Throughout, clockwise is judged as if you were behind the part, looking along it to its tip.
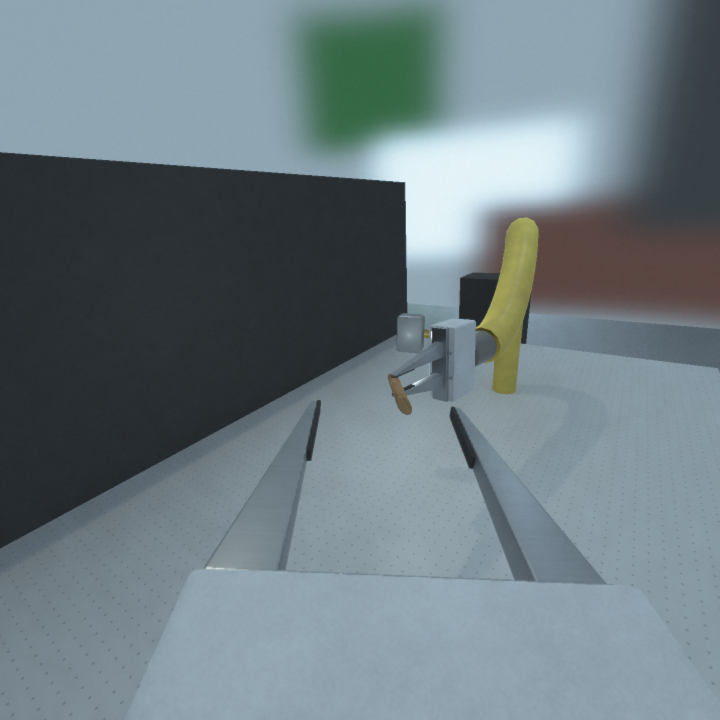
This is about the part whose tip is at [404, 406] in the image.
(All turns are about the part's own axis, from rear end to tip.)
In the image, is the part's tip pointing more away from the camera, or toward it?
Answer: Toward

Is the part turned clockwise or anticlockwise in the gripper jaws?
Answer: Clockwise
